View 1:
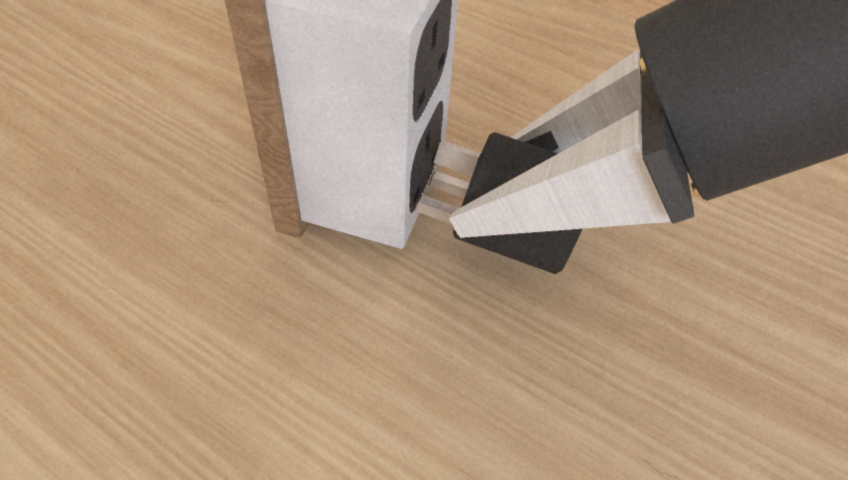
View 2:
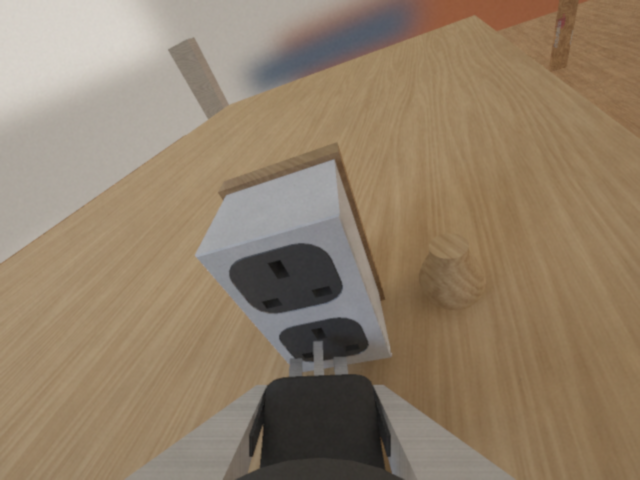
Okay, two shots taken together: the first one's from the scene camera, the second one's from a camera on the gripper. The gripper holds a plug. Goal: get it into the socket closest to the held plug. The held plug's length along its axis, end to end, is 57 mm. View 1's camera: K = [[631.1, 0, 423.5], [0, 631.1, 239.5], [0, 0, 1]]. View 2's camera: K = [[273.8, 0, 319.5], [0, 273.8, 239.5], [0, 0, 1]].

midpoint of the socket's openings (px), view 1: [426, 157]
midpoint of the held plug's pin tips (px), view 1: [431, 168]
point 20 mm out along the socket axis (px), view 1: [477, 170]
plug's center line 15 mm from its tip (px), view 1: [469, 181]
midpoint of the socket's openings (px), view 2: [324, 341]
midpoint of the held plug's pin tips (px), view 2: [317, 350]
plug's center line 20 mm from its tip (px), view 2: [319, 397]
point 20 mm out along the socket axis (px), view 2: [325, 385]
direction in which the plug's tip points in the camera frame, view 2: [-0.04, -0.72, 0.70]
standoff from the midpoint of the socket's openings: 3 mm
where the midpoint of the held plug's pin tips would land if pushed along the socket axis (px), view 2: [317, 344]
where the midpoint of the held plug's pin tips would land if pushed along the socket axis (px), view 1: [423, 166]

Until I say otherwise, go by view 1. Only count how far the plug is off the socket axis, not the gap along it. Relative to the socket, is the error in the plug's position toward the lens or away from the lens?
Toward the lens

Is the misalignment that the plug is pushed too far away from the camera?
No

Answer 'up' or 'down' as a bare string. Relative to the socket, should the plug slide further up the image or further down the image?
up

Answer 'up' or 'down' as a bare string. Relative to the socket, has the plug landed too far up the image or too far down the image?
down

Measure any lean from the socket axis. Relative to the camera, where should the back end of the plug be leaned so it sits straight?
Toward the camera

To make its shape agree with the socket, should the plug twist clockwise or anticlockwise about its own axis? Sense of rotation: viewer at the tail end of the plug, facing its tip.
anticlockwise

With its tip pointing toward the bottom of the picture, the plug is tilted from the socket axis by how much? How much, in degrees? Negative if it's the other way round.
-5

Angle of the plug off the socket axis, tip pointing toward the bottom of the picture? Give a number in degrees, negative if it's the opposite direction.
-5

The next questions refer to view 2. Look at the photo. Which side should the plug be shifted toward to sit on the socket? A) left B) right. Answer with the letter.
B

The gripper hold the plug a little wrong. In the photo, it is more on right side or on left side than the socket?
Left side
